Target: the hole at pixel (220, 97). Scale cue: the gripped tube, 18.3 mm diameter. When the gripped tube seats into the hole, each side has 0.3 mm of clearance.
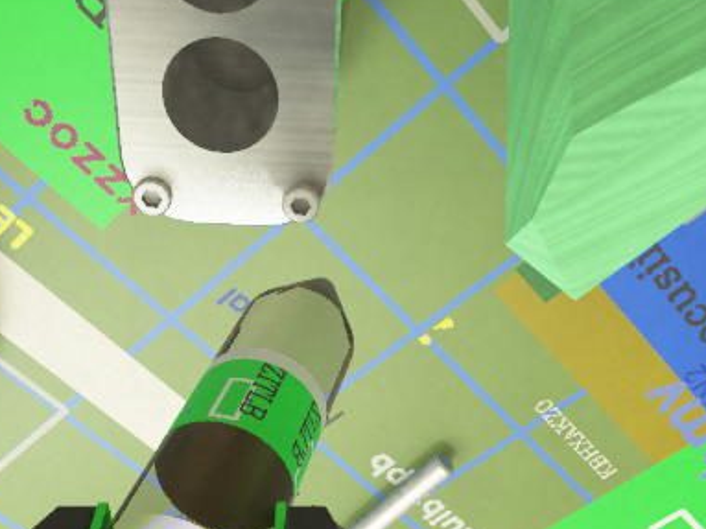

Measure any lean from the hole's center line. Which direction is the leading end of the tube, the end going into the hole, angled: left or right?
right
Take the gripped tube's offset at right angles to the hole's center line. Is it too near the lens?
No
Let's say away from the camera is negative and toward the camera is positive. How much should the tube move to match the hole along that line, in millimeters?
+25.0 mm
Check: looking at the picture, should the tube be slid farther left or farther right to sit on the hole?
Farther left
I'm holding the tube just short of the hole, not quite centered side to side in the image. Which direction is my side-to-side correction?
Leftward.
